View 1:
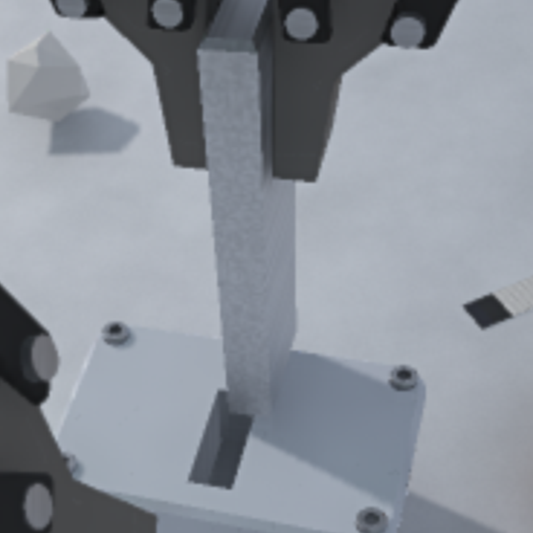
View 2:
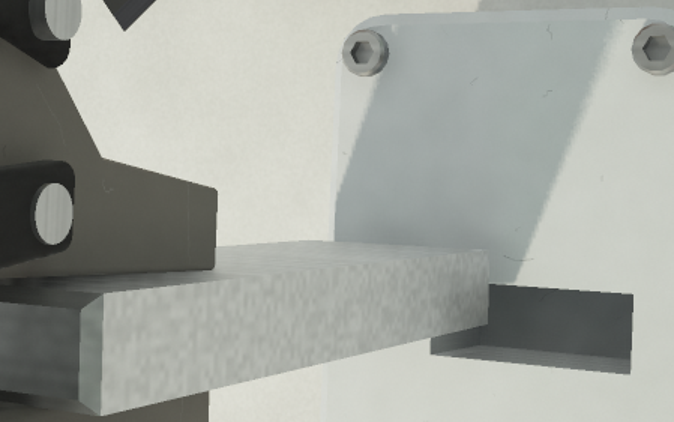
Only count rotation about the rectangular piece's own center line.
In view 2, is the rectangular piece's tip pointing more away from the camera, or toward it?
Away

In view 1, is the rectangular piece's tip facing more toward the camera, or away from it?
Away
